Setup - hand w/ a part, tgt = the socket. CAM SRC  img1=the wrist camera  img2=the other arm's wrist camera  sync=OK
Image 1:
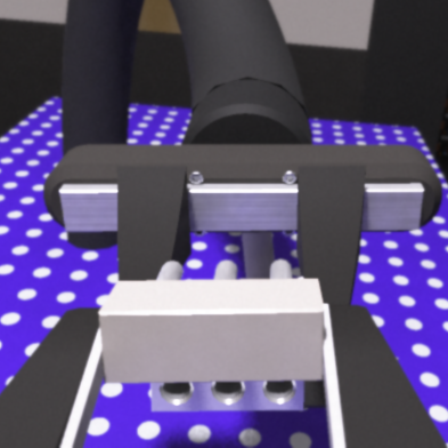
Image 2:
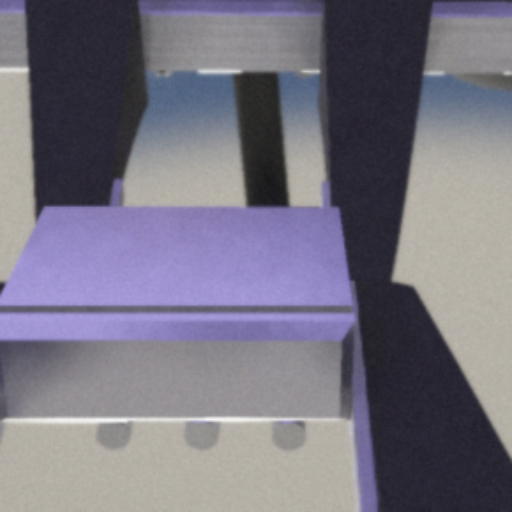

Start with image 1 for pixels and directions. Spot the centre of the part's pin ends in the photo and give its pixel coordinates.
(226, 270)

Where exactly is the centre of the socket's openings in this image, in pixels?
(228, 388)

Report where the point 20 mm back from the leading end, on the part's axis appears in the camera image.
(219, 310)

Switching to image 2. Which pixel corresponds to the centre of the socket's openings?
(193, 248)

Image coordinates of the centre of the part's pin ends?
(201, 436)

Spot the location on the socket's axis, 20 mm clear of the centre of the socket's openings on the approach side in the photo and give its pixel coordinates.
(204, 178)

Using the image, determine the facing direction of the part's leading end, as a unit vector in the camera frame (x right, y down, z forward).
[0.01, 0.35, -0.94]

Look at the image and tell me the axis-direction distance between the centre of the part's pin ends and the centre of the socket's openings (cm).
0.02 cm

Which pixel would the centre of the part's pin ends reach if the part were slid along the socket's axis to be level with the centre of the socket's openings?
(201, 437)

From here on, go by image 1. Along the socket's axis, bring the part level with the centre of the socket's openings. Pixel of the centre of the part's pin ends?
(226, 270)

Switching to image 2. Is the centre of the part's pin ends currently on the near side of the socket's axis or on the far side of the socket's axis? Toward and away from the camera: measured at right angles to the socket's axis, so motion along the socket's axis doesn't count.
far side

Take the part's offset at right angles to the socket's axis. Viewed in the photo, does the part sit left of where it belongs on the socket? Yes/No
No

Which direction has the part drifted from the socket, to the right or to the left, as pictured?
It has drifted to the right.
